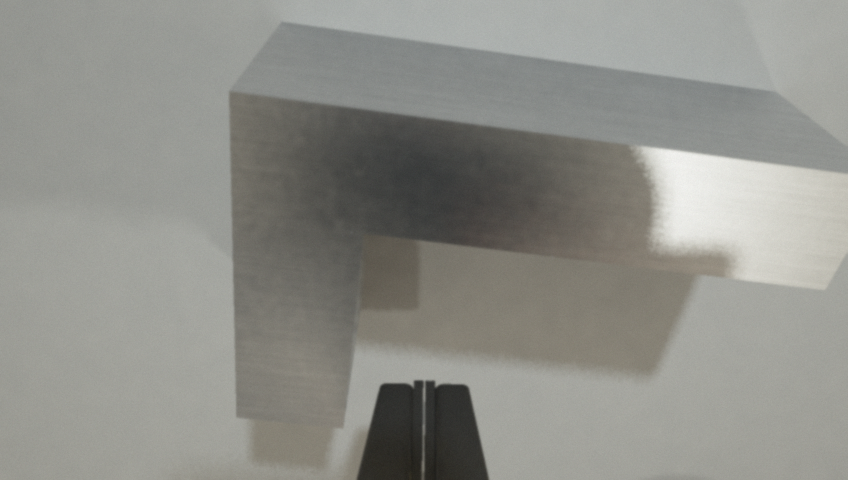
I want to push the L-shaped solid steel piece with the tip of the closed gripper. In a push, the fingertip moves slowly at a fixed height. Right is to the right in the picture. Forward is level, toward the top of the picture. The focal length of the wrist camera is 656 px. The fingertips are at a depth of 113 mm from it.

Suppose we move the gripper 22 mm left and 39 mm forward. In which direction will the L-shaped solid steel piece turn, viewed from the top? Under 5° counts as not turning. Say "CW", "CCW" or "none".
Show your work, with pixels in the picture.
The push goes from (423, 413) to (269, 216).
In the picture, it goes mostly up.
The center of mass is at (458, 190). Projected to the push's height, it's at (460, 220).
The push's line passes left of the center of mass.
Pushing up, left of the center of mass, turns it clockwise.
Answer: CW

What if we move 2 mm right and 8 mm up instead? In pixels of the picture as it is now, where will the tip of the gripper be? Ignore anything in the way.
(432, 449)

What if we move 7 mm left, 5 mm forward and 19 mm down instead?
(388, 319)
